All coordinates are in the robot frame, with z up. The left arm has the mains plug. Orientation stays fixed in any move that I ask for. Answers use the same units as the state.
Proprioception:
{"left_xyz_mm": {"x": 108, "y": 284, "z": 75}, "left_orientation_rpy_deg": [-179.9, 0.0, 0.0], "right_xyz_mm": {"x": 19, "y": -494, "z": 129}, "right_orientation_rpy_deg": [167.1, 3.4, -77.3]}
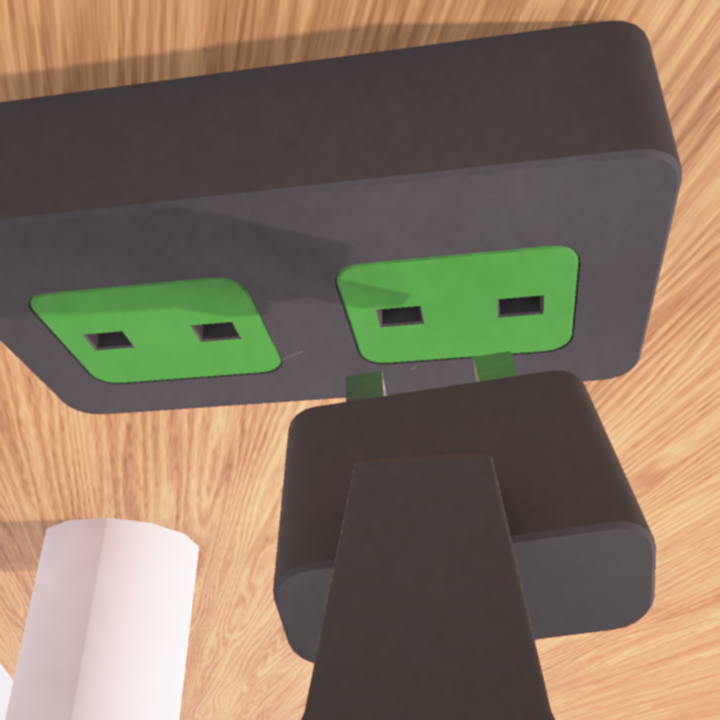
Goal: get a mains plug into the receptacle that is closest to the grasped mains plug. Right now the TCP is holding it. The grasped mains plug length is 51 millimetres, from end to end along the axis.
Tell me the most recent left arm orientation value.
[-179.9, 0.0, 0.0]
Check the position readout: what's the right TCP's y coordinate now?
-494
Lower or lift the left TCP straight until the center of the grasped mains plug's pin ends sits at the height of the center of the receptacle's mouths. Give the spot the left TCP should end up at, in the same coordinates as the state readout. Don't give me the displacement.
{"x": 108, "y": 284, "z": 61}
